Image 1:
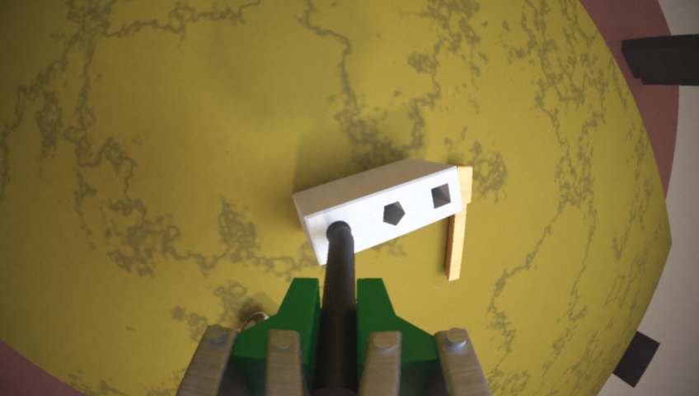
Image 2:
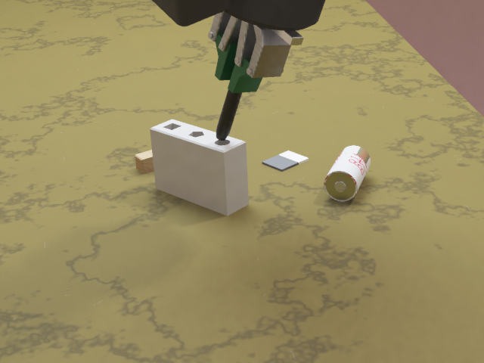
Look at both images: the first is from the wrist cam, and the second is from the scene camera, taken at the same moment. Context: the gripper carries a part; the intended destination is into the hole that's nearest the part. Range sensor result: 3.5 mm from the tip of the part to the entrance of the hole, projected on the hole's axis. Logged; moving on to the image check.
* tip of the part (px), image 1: (341, 233)
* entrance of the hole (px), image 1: (338, 233)
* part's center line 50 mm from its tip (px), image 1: (338, 318)
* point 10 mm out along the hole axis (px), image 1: (345, 240)
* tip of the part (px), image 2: (220, 138)
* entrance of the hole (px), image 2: (222, 142)
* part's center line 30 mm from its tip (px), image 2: (231, 103)
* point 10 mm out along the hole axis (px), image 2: (221, 129)
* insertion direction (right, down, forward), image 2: [0.04, 0.90, 0.43]
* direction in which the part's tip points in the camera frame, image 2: [-0.27, 0.80, 0.53]
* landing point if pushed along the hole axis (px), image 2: (221, 142)
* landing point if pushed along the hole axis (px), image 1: (339, 231)

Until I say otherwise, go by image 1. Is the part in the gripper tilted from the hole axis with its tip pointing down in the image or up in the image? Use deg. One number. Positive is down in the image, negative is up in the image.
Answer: -10.9

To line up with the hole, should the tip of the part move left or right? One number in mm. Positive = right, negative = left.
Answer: 0

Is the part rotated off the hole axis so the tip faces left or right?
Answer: right

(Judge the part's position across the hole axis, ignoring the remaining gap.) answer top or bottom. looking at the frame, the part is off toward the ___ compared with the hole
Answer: top

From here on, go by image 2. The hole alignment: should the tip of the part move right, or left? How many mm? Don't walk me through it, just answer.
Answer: right, 1 mm
